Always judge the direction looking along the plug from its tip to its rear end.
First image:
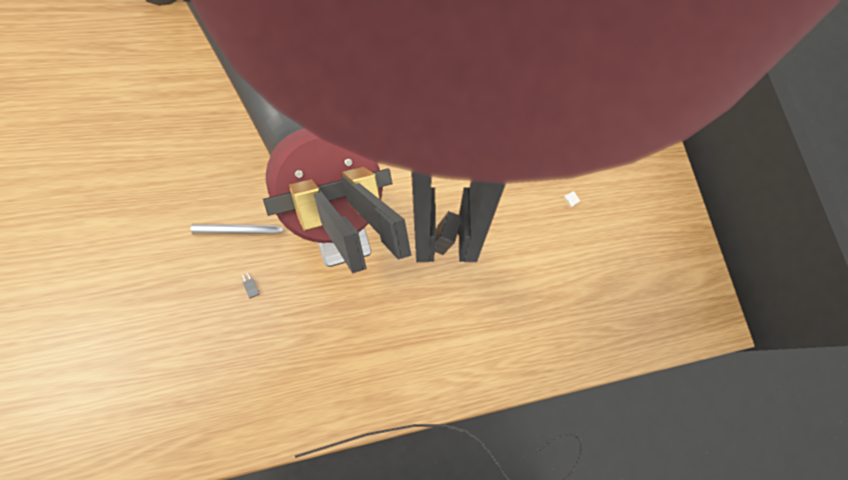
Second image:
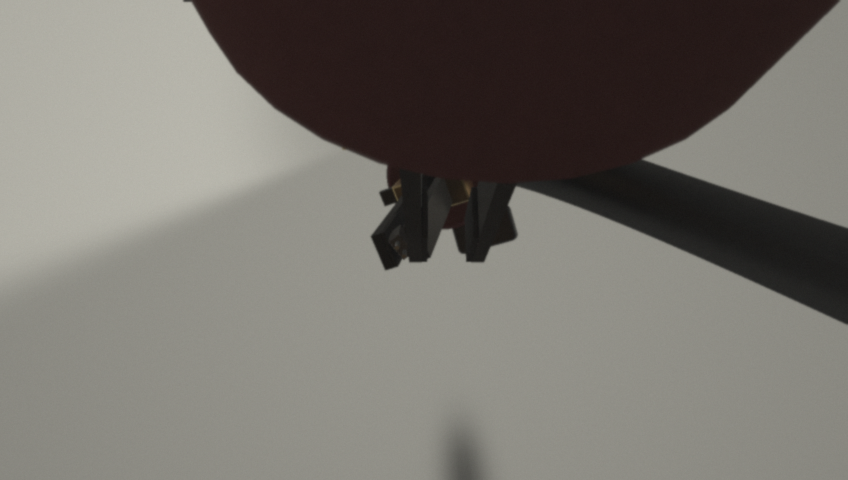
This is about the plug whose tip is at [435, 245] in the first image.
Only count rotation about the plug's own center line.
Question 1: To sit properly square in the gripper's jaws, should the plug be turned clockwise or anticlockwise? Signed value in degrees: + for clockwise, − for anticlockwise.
18
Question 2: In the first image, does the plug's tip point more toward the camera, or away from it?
away
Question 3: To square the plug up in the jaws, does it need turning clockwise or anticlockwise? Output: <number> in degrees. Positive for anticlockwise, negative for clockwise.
-18
